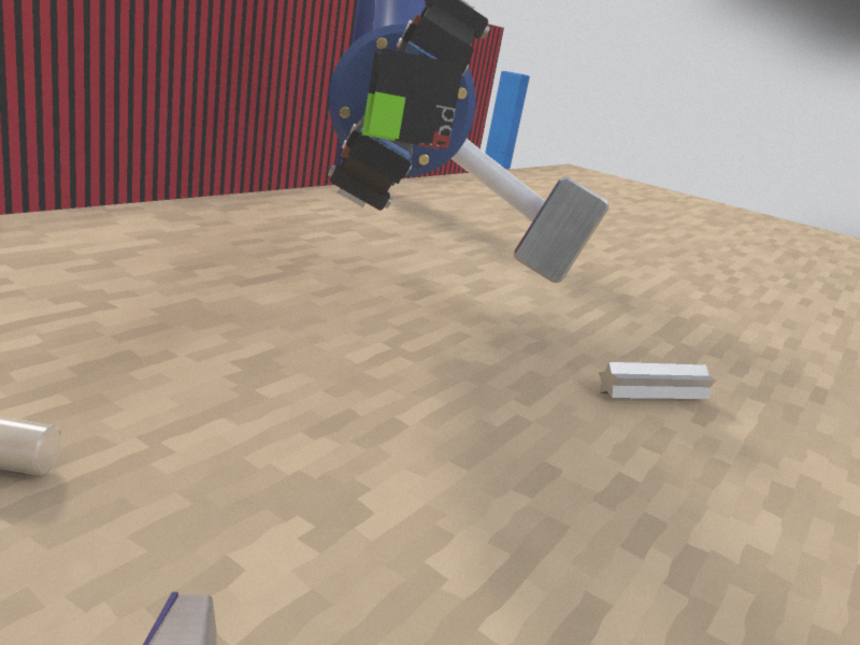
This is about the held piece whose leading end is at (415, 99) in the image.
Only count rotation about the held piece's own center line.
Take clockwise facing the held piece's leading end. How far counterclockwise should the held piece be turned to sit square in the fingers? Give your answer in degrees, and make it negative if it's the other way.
-20
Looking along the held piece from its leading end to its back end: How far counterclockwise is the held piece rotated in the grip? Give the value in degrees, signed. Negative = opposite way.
+20
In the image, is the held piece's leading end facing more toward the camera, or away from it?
Toward
